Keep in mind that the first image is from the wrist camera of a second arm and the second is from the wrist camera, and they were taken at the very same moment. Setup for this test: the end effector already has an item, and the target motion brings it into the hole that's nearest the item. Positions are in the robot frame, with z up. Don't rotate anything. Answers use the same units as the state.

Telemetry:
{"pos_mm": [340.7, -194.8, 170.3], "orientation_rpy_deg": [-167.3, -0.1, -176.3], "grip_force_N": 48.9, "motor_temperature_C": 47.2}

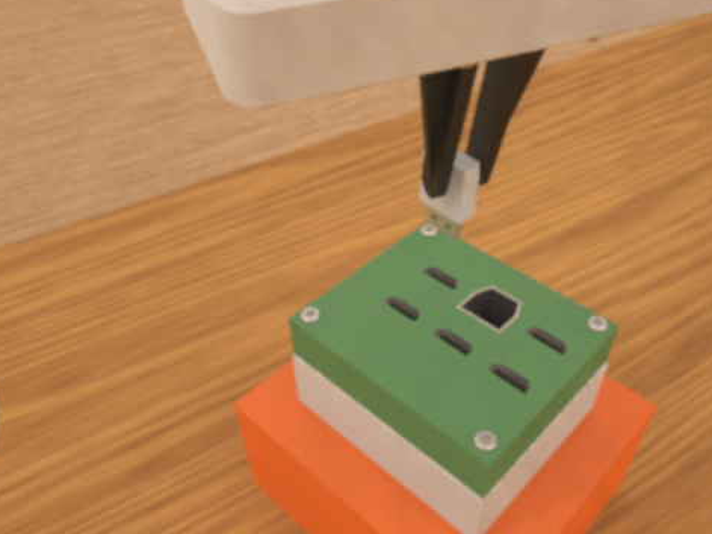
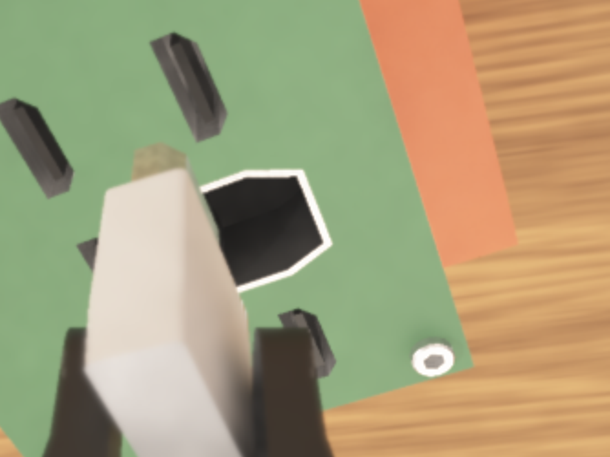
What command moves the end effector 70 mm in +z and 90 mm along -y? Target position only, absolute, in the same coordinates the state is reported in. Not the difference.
[340.7, -284.8, 240.3]
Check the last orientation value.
[-167.3, -0.1, -176.3]
